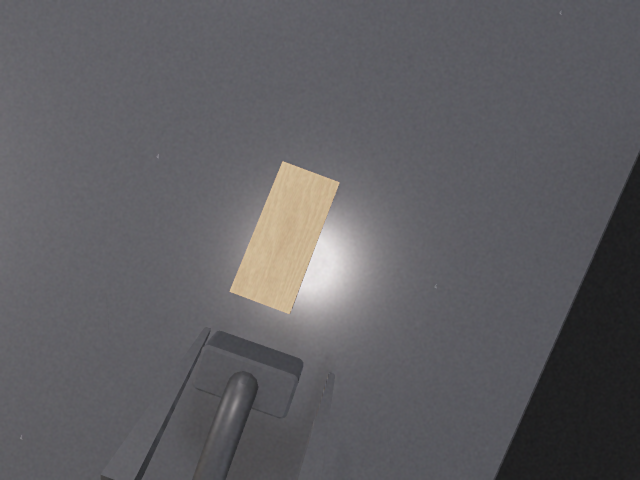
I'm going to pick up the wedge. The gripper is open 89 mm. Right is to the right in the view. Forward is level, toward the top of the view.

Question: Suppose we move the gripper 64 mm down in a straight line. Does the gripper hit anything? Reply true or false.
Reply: true
